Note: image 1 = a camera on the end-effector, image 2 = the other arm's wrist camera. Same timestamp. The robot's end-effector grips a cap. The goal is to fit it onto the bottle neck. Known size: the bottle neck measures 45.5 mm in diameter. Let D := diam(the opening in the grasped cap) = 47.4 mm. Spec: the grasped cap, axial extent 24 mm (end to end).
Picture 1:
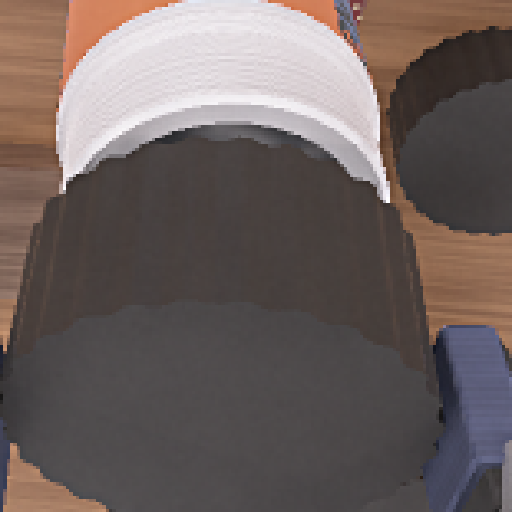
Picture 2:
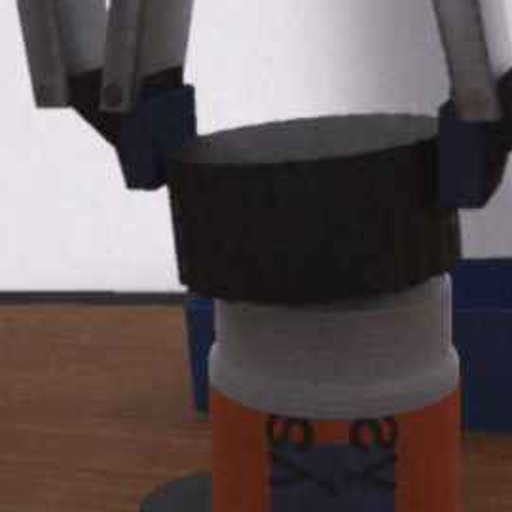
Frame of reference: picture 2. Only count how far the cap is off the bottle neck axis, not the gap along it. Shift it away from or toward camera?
Away

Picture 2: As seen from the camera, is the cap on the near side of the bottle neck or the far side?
near

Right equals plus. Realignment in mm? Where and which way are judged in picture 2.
2.5 mm

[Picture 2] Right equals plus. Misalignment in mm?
-2.5 mm

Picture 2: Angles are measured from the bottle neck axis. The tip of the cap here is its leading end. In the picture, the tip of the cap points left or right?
right

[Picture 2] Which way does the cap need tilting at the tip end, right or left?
Left

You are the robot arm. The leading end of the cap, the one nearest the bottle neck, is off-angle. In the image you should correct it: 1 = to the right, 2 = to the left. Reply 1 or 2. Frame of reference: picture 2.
2
